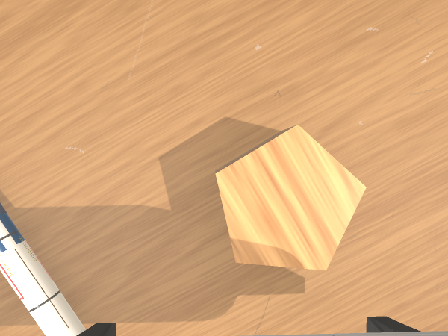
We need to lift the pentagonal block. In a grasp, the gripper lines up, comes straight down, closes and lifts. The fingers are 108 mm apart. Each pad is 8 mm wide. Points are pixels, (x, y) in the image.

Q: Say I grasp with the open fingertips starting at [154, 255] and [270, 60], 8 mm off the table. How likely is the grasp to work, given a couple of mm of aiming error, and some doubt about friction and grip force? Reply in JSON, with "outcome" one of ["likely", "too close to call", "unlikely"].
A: {"outcome": "unlikely"}
